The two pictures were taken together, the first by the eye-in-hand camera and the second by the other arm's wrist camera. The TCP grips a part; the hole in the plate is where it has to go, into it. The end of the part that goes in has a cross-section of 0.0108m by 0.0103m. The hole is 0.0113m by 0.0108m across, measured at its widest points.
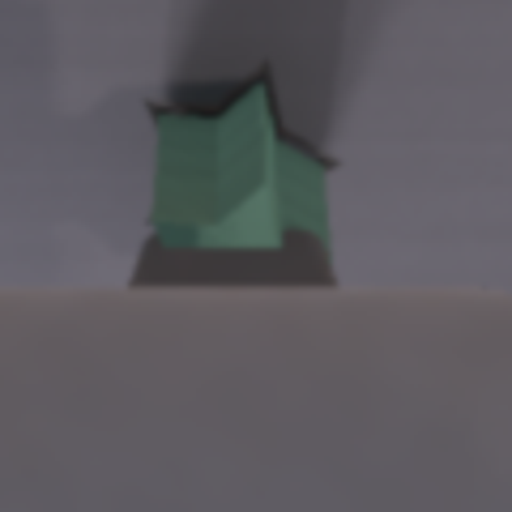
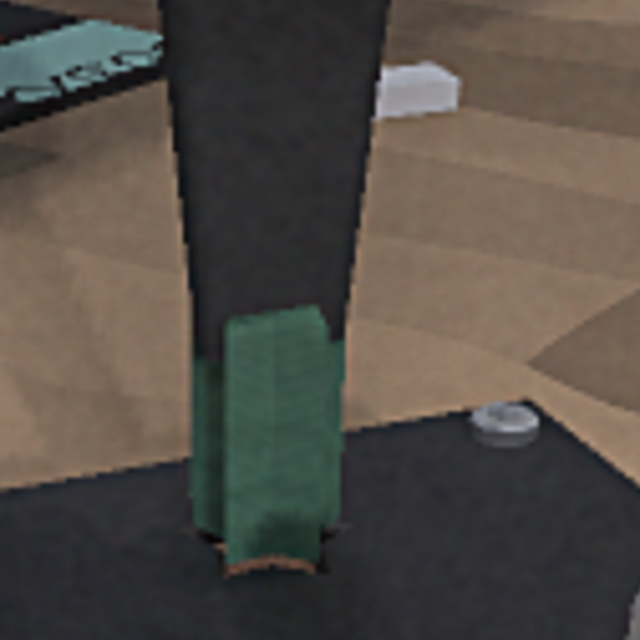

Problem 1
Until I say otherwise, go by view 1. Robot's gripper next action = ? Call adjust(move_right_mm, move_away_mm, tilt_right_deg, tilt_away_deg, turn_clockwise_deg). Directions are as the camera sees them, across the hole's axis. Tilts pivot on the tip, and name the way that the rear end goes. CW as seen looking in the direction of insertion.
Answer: adjust(0.0, 0.0, 0, 0, 0)
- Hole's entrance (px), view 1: (233, 162)
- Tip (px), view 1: (233, 164)
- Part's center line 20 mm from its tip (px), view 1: (233, 291)
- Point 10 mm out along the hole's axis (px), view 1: (233, 222)
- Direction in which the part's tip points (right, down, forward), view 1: [0.00, -0.58, 0.81]
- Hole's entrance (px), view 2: (267, 539)
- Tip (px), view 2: (267, 535)
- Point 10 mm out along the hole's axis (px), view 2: (269, 413)
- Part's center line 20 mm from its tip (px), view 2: (271, 273)
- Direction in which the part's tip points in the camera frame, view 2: [0.02, 0.86, 0.51]
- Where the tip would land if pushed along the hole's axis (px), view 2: (267, 539)
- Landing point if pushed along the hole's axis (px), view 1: (233, 162)
